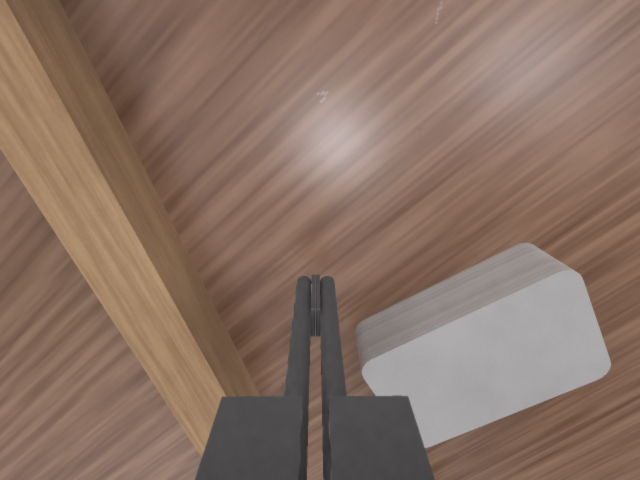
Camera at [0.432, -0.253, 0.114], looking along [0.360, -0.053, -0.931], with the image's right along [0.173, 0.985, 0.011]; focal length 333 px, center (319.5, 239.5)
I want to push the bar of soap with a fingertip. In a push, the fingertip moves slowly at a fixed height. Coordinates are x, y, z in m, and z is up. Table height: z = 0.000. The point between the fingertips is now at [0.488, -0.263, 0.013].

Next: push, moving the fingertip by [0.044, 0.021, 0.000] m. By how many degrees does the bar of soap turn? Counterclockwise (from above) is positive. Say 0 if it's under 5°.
23
